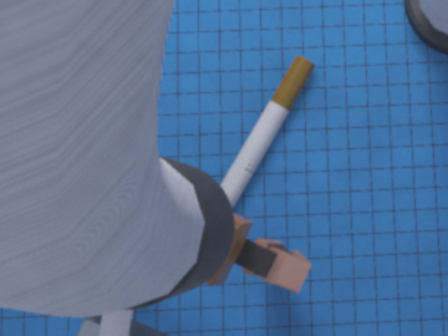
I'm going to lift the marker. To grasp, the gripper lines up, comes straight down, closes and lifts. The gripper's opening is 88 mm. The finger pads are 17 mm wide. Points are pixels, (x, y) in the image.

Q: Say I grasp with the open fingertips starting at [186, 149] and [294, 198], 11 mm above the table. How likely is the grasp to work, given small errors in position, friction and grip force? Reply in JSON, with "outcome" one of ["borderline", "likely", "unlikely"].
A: {"outcome": "borderline"}
